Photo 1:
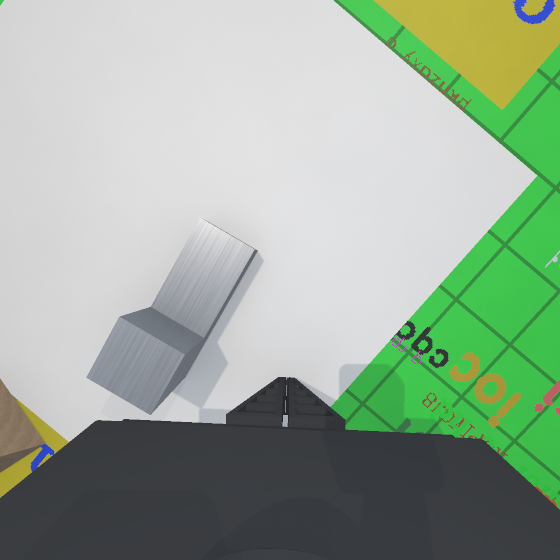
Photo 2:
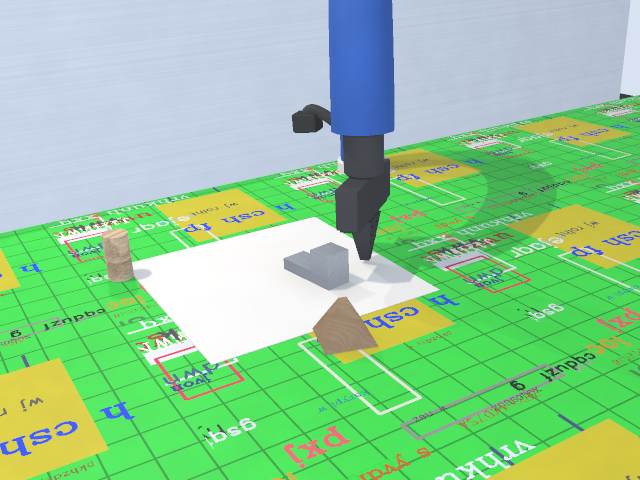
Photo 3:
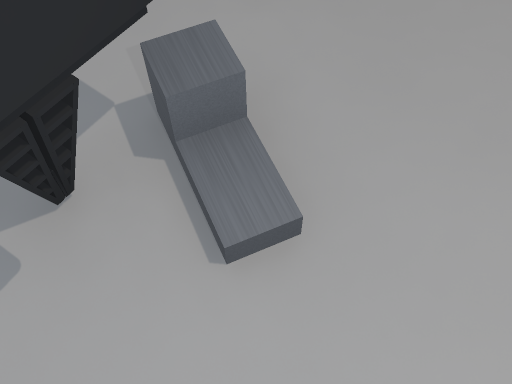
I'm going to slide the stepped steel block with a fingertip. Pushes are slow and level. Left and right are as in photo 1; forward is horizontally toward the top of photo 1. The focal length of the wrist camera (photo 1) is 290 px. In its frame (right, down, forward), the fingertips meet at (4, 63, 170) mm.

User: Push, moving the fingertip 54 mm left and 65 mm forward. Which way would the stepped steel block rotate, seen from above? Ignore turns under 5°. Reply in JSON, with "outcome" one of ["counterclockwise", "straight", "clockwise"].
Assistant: {"outcome": "counterclockwise"}
